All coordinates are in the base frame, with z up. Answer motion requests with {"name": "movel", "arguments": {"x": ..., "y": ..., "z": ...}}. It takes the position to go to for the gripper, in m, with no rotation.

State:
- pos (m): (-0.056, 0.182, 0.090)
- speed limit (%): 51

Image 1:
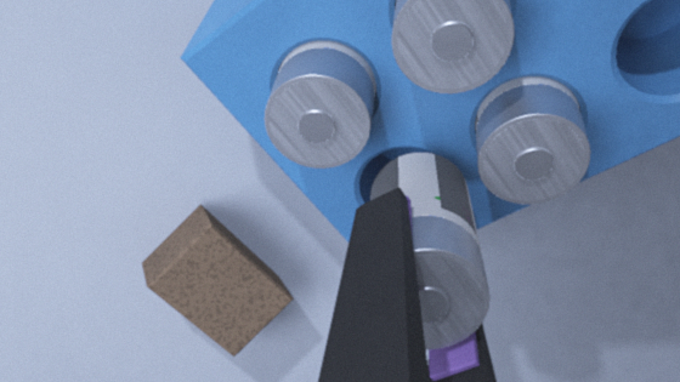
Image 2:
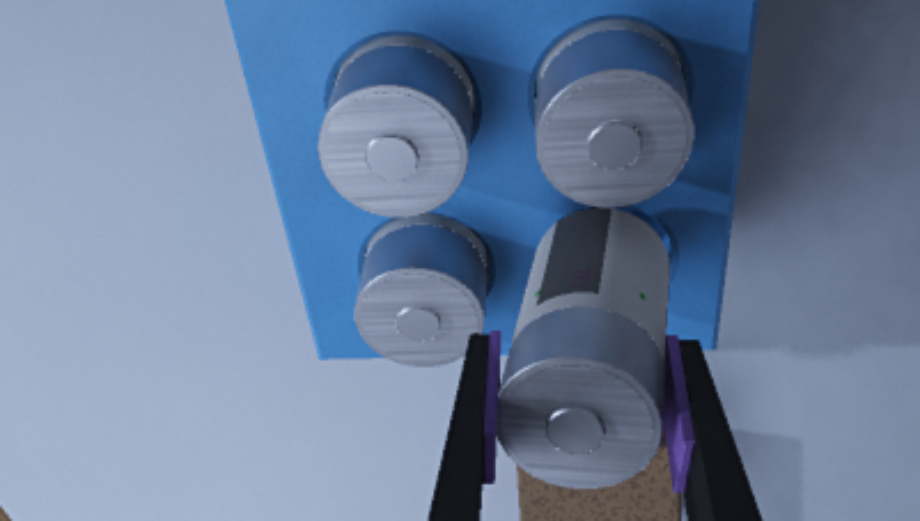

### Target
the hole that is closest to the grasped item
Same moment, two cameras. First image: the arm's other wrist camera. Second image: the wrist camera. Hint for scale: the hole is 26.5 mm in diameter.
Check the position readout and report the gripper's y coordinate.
0.182 m
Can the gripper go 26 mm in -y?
{"name": "movel", "arguments": {"x": -0.056, "y": 0.156, "z": 0.090}}
